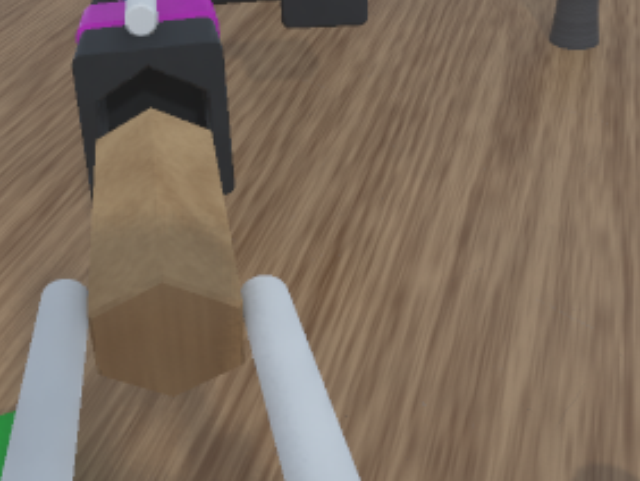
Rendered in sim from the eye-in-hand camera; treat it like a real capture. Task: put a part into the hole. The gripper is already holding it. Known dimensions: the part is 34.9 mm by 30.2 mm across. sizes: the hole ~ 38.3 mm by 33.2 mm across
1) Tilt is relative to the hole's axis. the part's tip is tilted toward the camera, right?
yes
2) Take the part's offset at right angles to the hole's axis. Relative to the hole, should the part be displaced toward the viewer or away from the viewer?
Away from the viewer
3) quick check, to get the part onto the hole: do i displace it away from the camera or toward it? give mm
away from the camera, 2 mm
